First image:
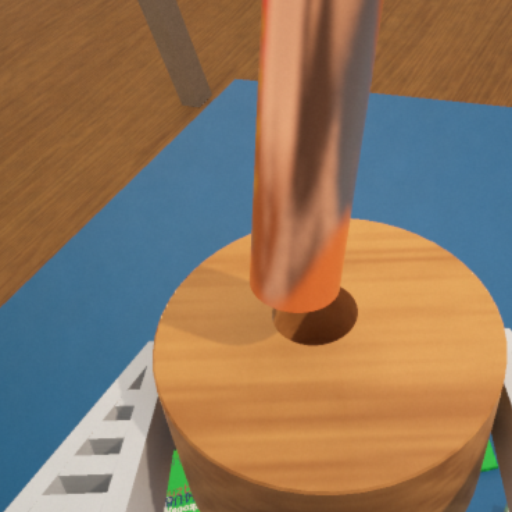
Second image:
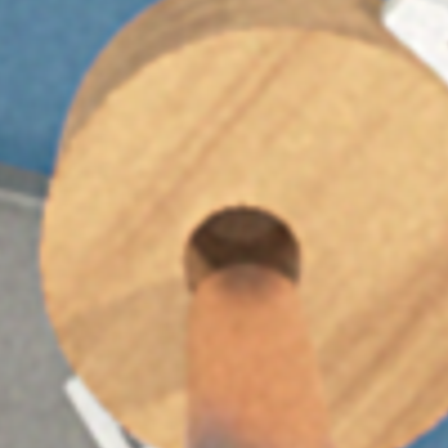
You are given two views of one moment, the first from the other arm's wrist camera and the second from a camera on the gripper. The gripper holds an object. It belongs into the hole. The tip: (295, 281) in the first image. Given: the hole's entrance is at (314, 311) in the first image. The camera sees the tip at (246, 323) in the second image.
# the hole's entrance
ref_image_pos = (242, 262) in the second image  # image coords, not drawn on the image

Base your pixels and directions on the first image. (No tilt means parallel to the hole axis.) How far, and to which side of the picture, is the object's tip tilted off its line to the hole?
7.8° to the left

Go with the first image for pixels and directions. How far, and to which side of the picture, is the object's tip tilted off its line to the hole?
7.8° to the left

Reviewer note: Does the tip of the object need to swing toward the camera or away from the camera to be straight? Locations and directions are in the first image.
The tip needs to swing 4.9° away from the camera.

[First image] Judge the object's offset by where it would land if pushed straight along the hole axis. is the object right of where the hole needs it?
no

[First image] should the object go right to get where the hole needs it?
yes

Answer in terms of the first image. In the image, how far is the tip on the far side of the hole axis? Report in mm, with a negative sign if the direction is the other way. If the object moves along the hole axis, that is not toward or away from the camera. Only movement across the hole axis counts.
-2.2

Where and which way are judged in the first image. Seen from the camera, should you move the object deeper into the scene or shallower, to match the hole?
Deeper

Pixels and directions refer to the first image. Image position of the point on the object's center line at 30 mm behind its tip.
(316, 60)

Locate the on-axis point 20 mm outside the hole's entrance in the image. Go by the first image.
(308, 201)

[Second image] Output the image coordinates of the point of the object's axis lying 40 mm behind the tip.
(257, 430)

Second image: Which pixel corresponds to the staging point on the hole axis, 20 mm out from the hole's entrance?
(244, 336)

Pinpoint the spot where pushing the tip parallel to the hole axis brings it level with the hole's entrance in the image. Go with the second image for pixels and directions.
(245, 293)

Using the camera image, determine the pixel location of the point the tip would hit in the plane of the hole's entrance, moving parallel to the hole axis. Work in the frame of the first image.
(298, 324)
